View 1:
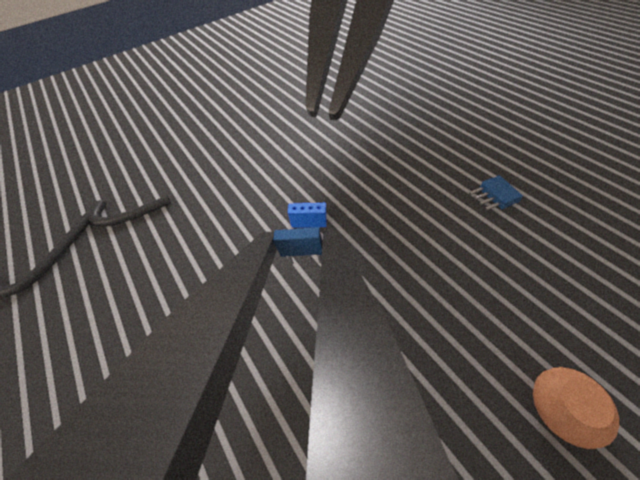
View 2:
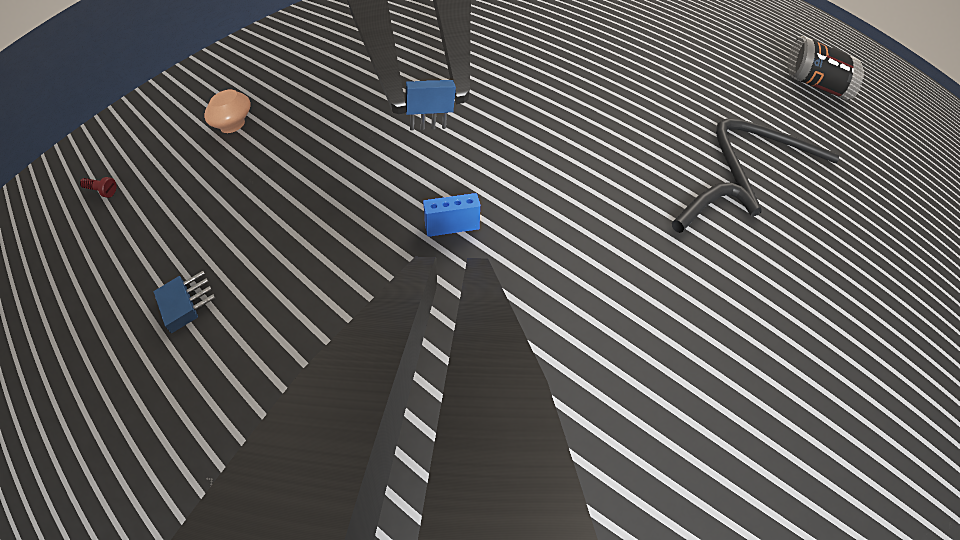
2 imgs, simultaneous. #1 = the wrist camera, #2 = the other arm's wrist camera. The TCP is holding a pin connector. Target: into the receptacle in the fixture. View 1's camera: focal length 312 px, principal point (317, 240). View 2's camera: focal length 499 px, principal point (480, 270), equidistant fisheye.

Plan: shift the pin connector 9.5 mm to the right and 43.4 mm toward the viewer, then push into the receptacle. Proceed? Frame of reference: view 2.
Not yet. Swing the pin connector's top 5 deg to the left, pivoting on its leading end. Then make that move, and guide it straight in.
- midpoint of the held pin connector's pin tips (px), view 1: (306, 262)
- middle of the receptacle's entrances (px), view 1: (306, 207)
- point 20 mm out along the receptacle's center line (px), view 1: (302, 184)
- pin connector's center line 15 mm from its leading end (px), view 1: (300, 246)
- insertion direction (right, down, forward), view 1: [0.08, 0.59, 0.80]
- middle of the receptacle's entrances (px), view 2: (451, 203)
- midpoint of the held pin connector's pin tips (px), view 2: (427, 128)
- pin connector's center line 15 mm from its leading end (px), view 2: (429, 102)
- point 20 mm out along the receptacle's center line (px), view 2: (451, 168)
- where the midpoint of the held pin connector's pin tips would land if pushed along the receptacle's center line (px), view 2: (428, 139)
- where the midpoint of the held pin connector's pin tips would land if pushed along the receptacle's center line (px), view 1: (307, 269)
